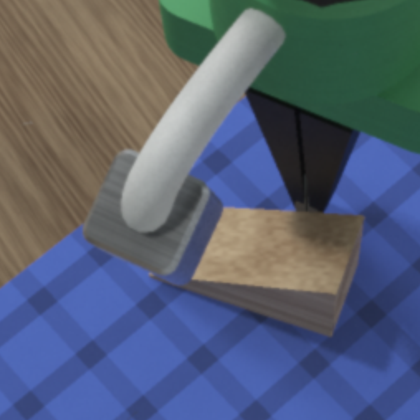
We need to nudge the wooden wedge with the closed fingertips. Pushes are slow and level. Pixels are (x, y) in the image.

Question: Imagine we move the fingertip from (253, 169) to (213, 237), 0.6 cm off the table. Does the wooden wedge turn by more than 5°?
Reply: Yes.
